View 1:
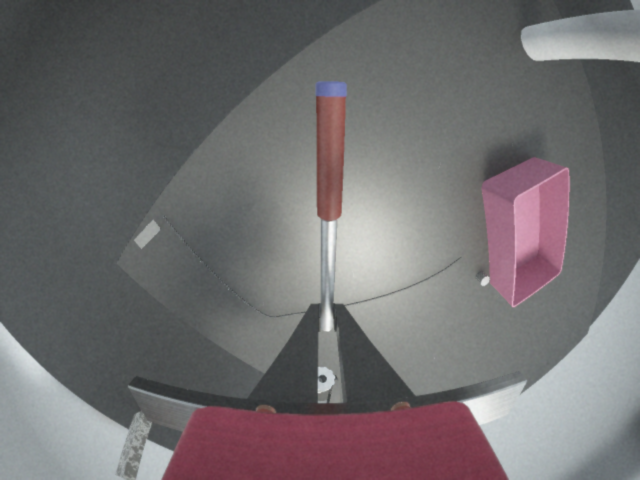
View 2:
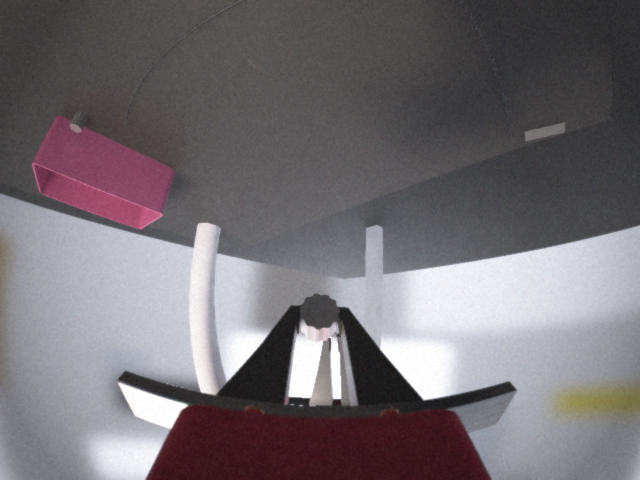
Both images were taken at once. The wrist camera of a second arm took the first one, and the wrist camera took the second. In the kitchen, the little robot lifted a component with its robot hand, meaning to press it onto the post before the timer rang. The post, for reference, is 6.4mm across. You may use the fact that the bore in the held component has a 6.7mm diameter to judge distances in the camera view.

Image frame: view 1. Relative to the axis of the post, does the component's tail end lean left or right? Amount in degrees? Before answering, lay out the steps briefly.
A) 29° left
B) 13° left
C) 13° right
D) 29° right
Leading end at (322, 378)
10 mm back along its center line: (319, 380)
If it were straight, that would be at (322, 383)
The difference has a component of 2.8 px left
At about 1.29 px/mm, that's 2.8 / 1.29 = 2.2 mm
Its tail end leans asin(2.2 / 10) = 13° that way, so its leading end points right
Final answer: B

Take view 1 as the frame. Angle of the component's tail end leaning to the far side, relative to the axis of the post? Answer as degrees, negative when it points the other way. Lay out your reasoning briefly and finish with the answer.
Leading end at (322, 378)
10 mm back along its center line: (319, 380)
If it were straight, that would be at (322, 383)
The difference has a component of 3.0 px to the far side
At about 1.11 px/mm, that's 3.0 / 1.11 = 2.7 mm
Its tail end leans asin(2.7 / 10) = 16° that way, so its leading end points to the near side
Final answer: 16

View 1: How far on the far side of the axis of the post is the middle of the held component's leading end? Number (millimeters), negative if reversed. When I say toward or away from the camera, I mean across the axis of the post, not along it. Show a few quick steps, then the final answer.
Leading end at (322, 378), post at (326, 327)
Gap along the axis ≈ 66.5 mm
Pushed straight on, it lands at (323, 327)
Its miss has a component of 0.4 px to the far side
Scale that way ≈ 1.44 px/mm
Offset = 0.4 / 1.44 = 0.3 mm
Final answer: 0.3
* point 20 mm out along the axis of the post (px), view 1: (325, 347)
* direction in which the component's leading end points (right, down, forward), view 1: [0.21, -0.63, -0.75]
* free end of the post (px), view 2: (331, 334)
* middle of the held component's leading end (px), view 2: (318, 325)
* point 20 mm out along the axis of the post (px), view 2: (328, 332)
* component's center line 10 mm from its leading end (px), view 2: (318, 318)
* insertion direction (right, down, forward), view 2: [0.17, 0.42, 0.89]
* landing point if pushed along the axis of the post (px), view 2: (333, 333)

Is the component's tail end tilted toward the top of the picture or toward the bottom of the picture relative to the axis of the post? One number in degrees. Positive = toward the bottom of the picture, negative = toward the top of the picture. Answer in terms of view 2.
-16

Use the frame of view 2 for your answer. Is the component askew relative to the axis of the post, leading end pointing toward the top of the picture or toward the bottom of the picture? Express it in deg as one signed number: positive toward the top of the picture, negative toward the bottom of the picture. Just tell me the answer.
-16

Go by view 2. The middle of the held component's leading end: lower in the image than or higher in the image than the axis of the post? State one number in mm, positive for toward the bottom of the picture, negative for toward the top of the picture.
-0.3
